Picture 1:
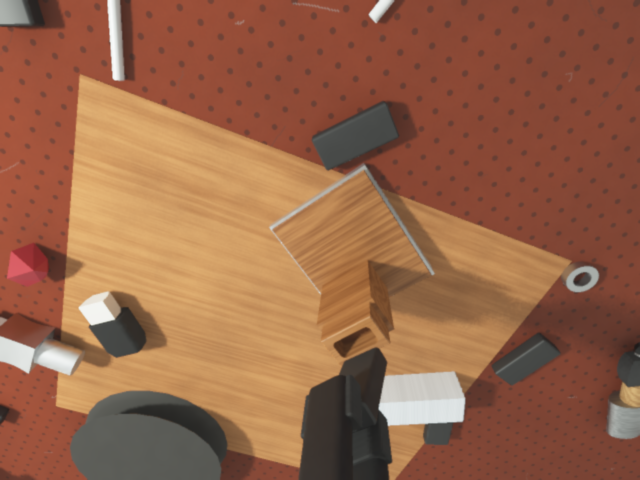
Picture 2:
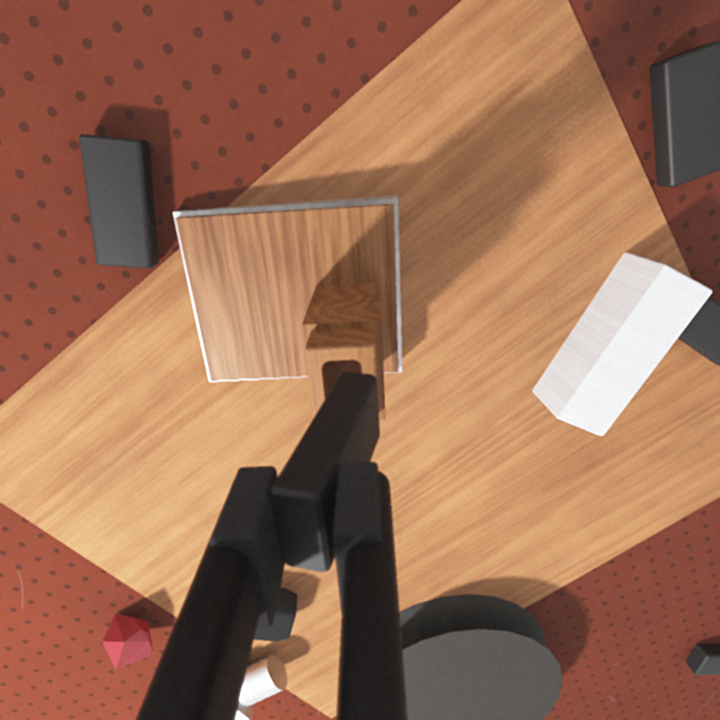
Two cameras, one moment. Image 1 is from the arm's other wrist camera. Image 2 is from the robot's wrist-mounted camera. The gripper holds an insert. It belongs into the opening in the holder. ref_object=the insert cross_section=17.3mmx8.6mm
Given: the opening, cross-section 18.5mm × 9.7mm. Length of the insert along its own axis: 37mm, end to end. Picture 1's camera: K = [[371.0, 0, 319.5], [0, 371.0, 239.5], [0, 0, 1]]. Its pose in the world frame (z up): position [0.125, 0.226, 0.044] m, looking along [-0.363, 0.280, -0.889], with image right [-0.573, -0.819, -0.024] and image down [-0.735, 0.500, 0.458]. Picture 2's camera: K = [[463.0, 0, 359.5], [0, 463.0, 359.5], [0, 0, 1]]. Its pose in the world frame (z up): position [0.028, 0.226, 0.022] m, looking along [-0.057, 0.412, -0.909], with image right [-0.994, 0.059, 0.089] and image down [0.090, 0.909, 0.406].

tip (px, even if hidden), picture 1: [365, 362]
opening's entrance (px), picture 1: [355, 342]
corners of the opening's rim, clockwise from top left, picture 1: [331, 344], [367, 325], [379, 341], [343, 359]
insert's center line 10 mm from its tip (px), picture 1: [361, 375]
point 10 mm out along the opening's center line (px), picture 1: [355, 358]
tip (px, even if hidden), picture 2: [360, 405]
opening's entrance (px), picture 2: [343, 394]
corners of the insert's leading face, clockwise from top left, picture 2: [342, 373], [374, 375], [378, 435], [348, 432]
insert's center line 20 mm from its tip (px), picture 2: [333, 463]
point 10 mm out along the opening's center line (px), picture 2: [342, 416]
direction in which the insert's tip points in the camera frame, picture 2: [0.26, -0.46, 0.85]
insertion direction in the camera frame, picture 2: [0.01, -0.41, 0.91]
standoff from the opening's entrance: 9 mm
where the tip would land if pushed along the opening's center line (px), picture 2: [361, 386]
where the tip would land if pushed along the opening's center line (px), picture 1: [364, 348]
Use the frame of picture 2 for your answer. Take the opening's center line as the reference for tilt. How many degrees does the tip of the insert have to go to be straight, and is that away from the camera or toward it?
5°, away from the camera
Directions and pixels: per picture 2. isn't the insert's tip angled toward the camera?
yes
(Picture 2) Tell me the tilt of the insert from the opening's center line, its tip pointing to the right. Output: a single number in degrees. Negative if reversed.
14
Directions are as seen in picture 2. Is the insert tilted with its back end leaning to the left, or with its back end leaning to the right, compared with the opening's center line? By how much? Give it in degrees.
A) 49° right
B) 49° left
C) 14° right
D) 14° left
D
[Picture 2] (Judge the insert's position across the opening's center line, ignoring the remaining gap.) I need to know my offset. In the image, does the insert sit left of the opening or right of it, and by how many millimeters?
Right of it, 4 mm
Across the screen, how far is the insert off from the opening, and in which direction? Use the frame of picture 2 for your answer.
4 mm to the right
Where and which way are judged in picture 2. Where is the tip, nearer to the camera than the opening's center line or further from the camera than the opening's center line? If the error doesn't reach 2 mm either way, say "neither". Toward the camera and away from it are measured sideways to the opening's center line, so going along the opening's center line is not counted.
nearer
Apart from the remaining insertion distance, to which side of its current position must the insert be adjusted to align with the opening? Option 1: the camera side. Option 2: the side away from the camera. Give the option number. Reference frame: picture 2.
2
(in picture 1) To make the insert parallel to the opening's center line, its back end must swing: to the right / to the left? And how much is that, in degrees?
10° right
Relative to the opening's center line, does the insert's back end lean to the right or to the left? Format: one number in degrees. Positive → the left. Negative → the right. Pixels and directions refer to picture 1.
10
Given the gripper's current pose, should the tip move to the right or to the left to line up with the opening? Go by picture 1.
left
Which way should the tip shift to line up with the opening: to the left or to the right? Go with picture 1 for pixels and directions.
left
